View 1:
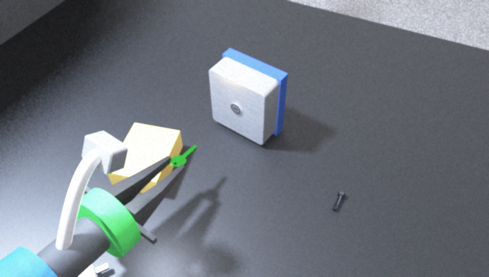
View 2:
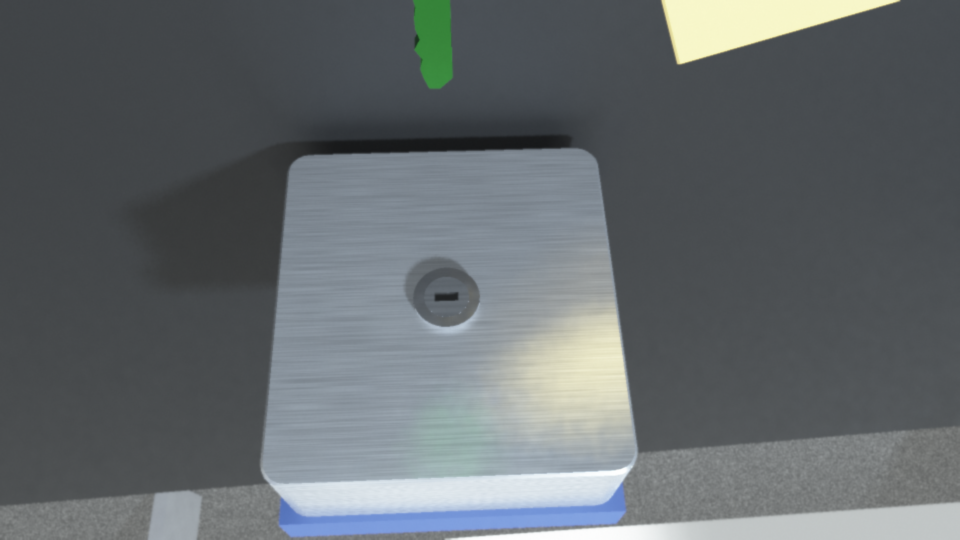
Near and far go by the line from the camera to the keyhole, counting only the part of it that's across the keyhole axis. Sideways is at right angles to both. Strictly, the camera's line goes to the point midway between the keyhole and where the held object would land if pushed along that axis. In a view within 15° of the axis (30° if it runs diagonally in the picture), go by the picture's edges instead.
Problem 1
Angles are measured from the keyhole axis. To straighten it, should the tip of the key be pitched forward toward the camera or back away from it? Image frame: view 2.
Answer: The tip should be pitched forward toward the camera.
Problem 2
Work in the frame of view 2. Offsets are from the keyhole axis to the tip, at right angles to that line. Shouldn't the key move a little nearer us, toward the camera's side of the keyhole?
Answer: No
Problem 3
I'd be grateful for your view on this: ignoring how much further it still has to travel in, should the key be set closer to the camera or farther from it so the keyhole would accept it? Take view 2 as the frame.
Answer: farther
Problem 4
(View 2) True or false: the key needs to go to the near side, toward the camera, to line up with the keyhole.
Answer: False
